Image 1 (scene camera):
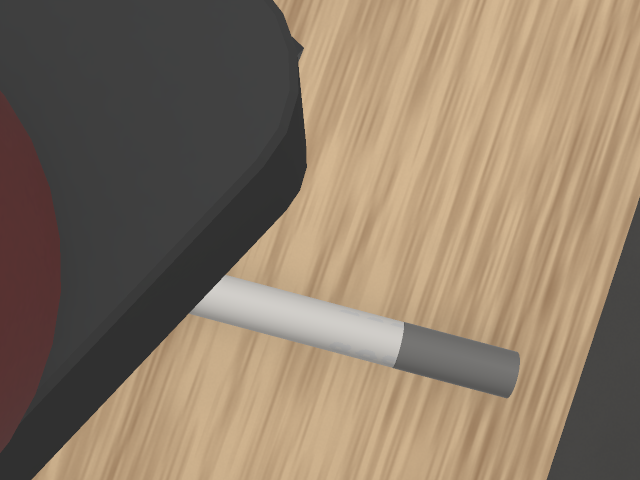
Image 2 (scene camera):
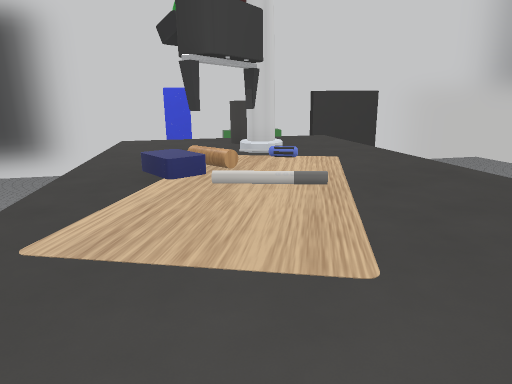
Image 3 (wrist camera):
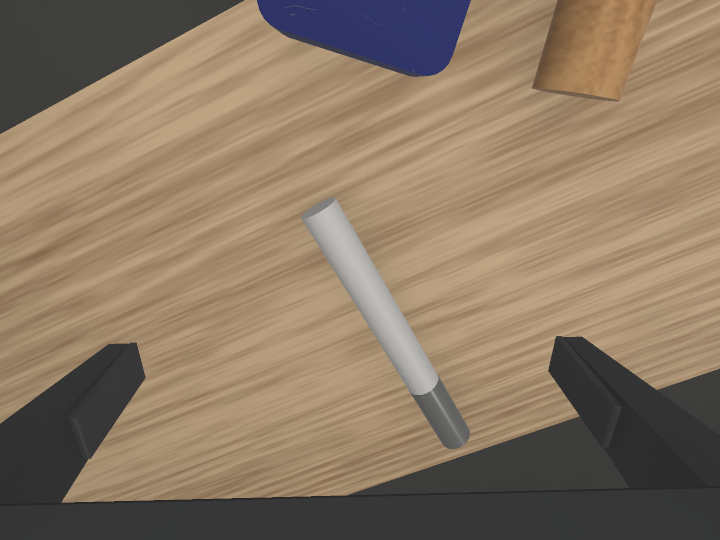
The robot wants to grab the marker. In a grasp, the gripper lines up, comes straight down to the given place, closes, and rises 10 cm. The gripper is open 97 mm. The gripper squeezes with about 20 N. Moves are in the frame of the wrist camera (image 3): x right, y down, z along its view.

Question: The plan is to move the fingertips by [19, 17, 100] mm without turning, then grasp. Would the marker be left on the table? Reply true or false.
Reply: false

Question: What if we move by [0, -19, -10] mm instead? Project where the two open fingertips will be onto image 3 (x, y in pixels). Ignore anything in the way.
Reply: [117, 277] and [572, 273]

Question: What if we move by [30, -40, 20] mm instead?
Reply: [287, 202] and [624, 200]

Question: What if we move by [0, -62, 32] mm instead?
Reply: [196, 138] and [504, 137]

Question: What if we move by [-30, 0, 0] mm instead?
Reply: [14, 359] and [427, 353]

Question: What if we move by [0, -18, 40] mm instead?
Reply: [204, 279] and [496, 275]

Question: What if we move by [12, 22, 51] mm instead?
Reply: [249, 390] and [518, 385]

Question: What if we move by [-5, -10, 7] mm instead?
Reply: [134, 313] and [518, 308]

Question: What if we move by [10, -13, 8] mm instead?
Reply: [196, 301] and [576, 296]
